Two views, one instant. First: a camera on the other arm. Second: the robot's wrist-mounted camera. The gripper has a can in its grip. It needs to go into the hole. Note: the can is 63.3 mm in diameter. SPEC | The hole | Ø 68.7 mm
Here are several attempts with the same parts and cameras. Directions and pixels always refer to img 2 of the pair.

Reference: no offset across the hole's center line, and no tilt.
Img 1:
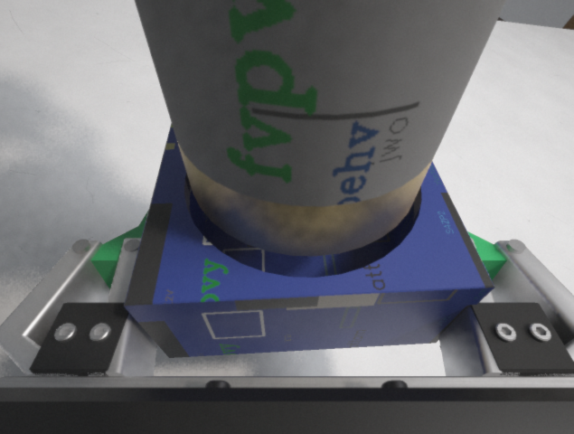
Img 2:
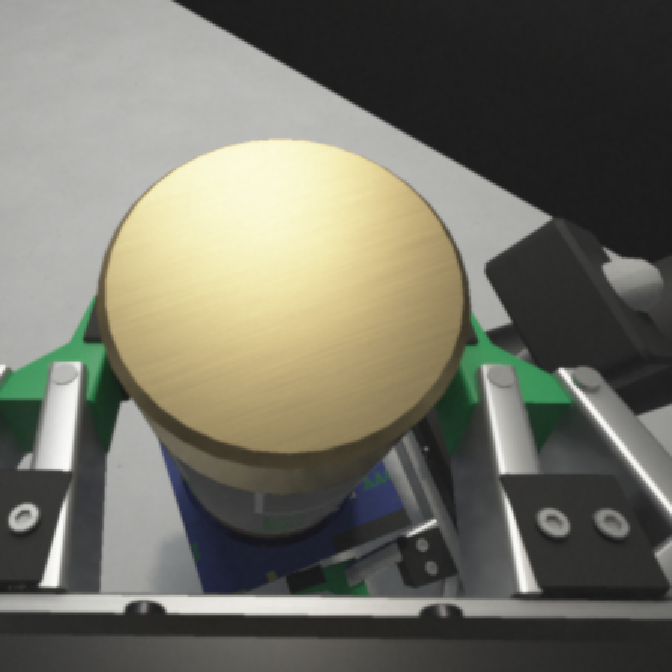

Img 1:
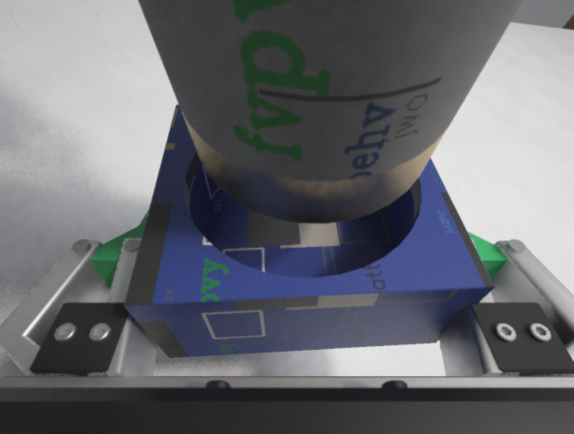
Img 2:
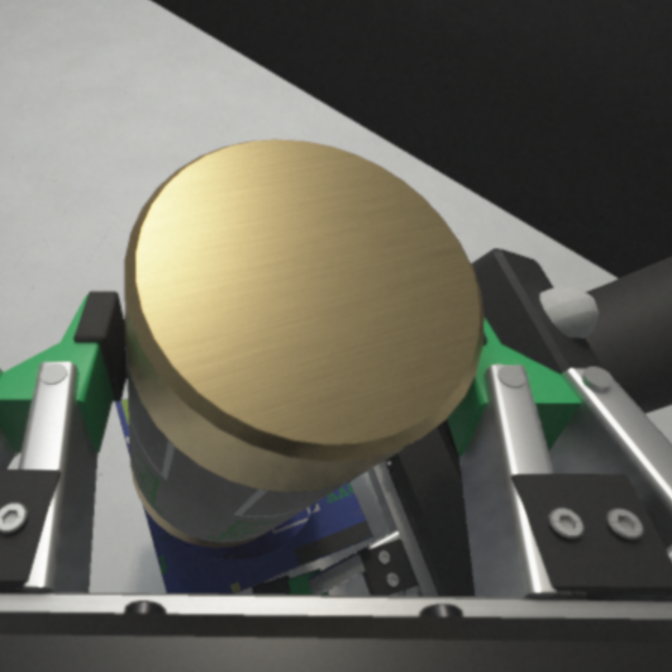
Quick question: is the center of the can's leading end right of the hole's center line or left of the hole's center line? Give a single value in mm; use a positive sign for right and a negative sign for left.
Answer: -6.2

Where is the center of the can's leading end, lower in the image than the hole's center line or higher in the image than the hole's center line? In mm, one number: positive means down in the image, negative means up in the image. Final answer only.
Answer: -0.3

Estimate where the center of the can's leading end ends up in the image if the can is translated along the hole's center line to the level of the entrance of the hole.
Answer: [220, 463]

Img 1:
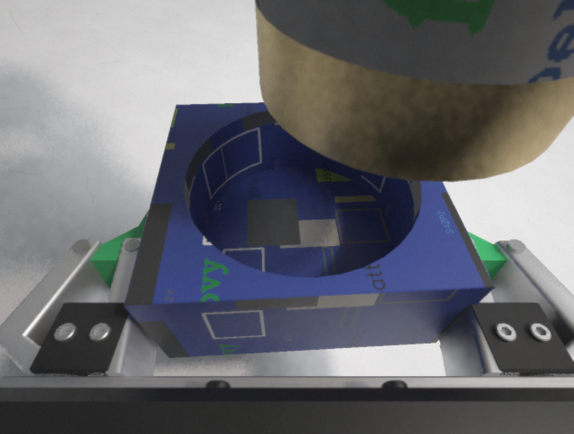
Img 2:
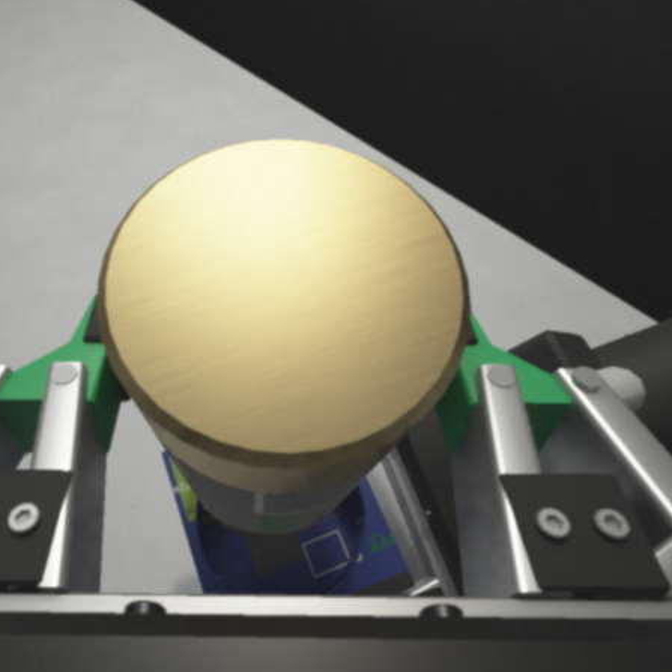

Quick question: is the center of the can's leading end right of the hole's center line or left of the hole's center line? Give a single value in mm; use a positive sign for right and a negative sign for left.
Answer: -4.9

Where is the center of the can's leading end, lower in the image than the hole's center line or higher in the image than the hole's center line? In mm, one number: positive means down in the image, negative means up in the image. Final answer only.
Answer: -20.1

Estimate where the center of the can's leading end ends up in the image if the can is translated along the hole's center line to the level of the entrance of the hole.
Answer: [267, 463]

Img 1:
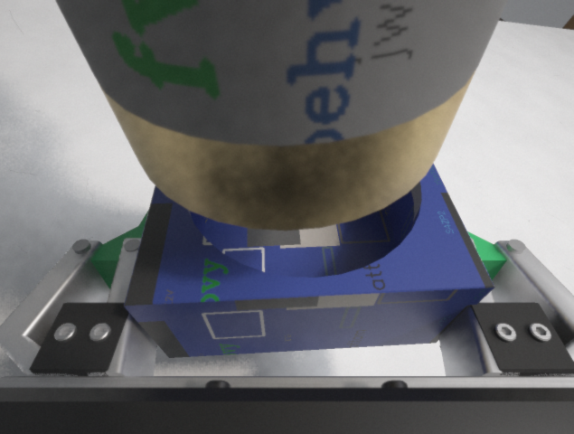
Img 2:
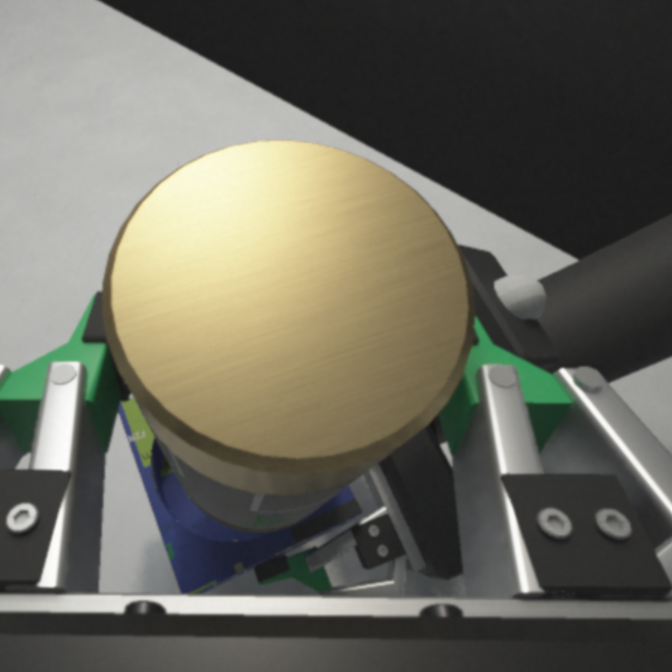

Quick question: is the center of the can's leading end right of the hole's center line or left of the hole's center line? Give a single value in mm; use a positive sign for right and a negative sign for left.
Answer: 10.4

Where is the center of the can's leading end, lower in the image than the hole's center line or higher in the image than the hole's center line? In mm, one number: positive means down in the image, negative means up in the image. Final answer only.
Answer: 1.4

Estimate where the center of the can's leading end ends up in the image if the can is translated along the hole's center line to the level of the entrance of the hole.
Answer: [257, 457]

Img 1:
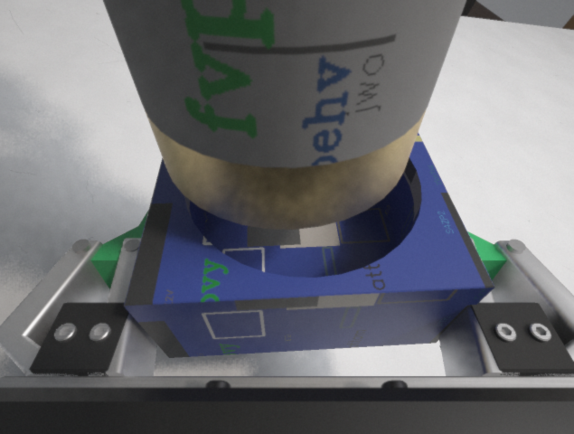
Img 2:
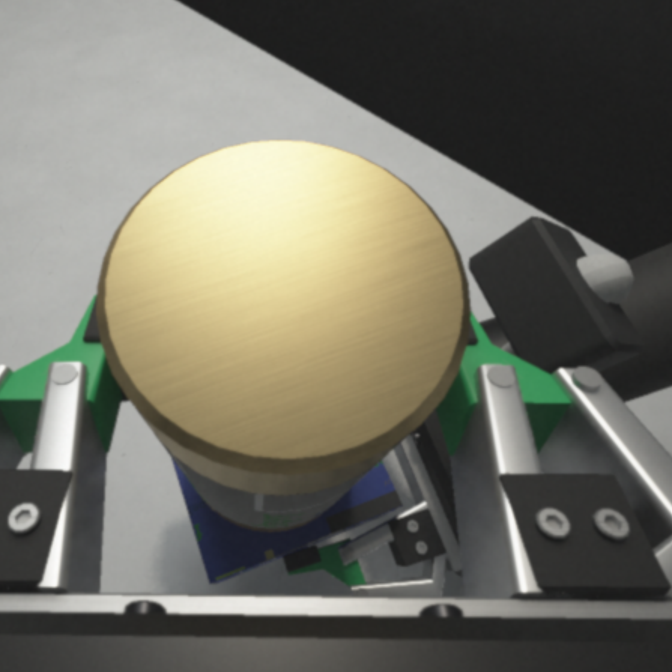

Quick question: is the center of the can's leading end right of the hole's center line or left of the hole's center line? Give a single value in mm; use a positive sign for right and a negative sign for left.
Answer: 0.5

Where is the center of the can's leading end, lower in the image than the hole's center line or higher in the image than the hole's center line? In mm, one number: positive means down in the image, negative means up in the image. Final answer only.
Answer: 5.1

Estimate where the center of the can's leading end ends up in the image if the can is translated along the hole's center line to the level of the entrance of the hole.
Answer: [268, 448]
